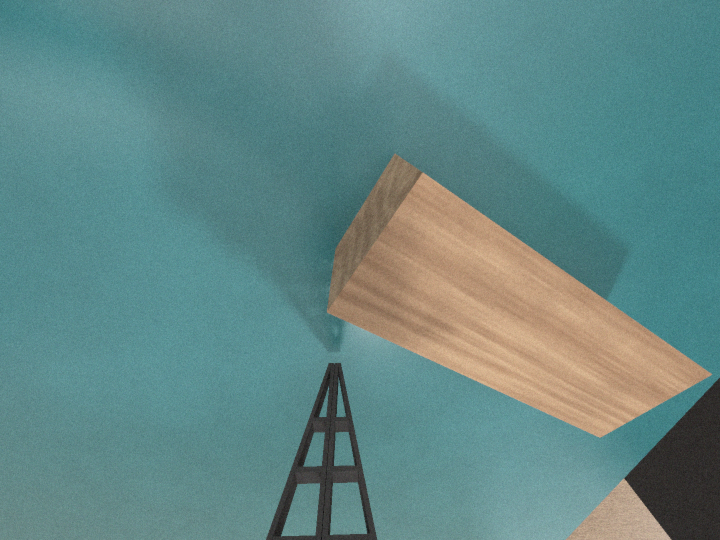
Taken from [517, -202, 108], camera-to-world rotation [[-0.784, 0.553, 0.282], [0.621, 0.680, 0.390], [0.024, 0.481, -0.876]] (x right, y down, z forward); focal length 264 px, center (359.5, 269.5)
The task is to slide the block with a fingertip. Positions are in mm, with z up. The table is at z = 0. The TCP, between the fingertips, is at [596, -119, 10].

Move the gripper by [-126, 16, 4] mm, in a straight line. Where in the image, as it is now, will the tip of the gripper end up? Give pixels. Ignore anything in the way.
[592, 260]

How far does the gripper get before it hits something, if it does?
About 55 mm
